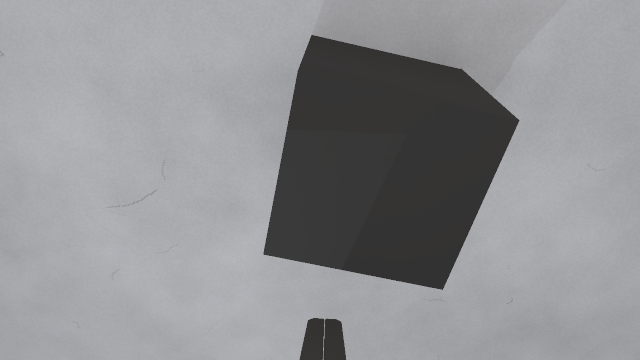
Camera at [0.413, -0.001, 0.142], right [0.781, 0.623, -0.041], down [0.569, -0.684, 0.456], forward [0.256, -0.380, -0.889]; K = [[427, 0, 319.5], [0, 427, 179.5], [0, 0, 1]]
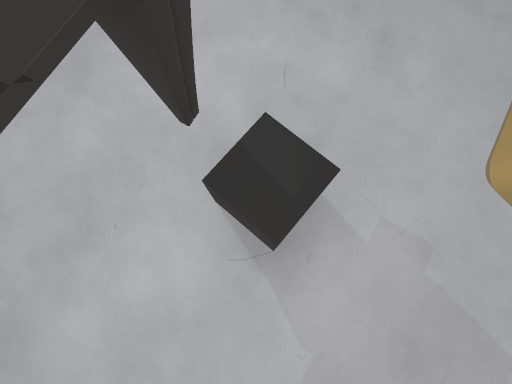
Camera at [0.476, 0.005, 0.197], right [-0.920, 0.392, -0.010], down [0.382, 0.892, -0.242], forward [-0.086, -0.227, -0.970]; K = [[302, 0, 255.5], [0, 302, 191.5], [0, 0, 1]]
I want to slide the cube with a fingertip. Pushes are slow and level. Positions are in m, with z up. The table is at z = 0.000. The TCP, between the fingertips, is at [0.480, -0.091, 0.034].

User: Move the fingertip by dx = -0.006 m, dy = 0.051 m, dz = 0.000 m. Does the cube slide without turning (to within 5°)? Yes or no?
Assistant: No

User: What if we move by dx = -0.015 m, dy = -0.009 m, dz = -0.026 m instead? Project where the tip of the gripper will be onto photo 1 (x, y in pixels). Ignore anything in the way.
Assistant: [281, 269]
